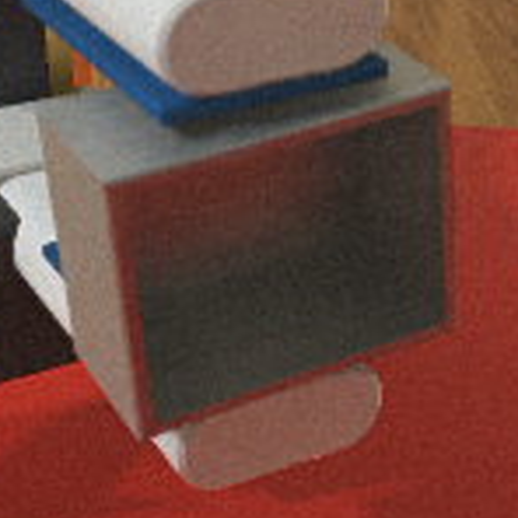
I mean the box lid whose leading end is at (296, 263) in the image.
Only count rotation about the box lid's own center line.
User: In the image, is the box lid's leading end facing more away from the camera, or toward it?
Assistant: toward

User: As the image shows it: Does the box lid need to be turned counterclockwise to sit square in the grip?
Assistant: no
